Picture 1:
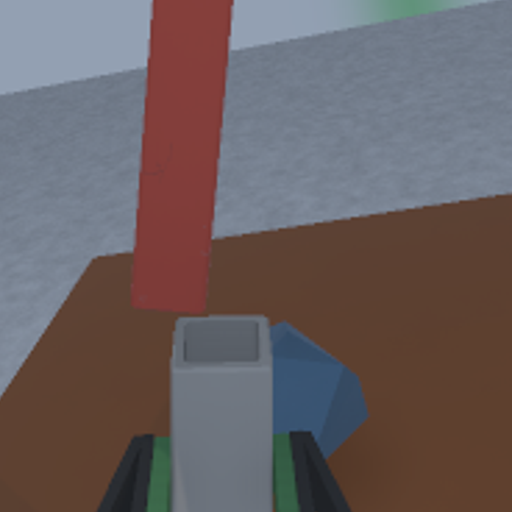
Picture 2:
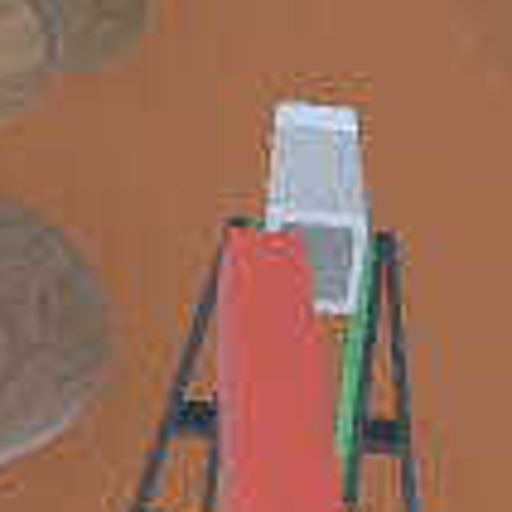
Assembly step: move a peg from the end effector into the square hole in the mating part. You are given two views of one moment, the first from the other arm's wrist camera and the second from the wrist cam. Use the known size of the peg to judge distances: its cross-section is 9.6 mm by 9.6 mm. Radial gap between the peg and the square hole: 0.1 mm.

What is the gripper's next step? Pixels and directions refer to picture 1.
Swing the peg's back end 5° left and 6° away from the camera, pivoting on its tip. Turn it 2° counterclockwise, as seen from its back end. Shift the peg 6.7 mm right and 1.5 mm towards the camera. Then guide it straight in.
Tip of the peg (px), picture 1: (170, 291)
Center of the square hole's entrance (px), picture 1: (222, 340)
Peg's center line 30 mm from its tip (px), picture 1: (188, 73)
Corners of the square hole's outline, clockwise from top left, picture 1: (185, 320), (258, 319), (261, 361), (182, 363)
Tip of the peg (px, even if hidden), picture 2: (259, 265)
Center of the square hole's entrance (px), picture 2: (313, 262)
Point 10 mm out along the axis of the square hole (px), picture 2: (313, 293)
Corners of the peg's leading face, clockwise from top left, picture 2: (230, 229), (300, 236), (288, 300), (219, 294)
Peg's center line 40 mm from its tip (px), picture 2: (277, 467)
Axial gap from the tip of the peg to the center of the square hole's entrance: 6.1 mm
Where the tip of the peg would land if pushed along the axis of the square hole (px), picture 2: (261, 247)
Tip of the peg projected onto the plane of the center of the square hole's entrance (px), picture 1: (170, 336)
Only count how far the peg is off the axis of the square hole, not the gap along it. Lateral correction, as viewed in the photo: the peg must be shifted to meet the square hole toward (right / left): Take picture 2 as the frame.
Right
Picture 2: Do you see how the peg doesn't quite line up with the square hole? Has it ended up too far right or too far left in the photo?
It's ended up too far left.
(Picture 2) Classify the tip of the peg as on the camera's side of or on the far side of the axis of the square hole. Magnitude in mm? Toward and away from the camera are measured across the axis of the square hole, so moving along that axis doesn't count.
Camera's side, 1.8 mm
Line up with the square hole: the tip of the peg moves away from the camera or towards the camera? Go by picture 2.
Away
